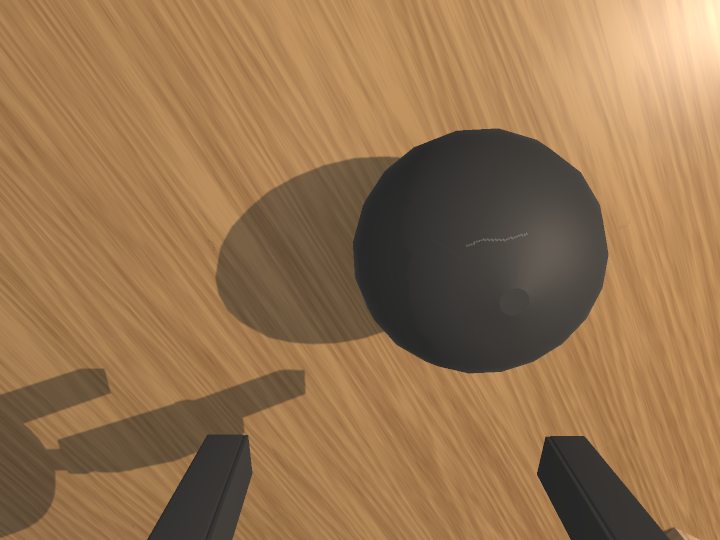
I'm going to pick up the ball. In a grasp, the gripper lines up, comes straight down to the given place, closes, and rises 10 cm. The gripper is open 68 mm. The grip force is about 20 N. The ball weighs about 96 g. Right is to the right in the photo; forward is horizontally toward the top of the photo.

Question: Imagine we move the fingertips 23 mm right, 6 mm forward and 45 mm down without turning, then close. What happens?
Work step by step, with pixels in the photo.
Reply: Open fingertips: (352, 333) and (551, 335)
Their height above the table: 25 mm
Way in: clear.
The fingers overlap it by 29 mm from their tips.
They meet a corner or a slope.
That's too steep for friction to hold.
Answer: It slips out as the fingers close.

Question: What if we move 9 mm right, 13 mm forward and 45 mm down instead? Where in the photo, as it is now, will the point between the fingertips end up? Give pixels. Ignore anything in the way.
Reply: (412, 315)

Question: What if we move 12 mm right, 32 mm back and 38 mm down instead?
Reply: (416, 438)

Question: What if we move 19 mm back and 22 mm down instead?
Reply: (387, 444)

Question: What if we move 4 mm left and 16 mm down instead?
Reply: (375, 407)

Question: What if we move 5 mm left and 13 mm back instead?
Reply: (373, 494)
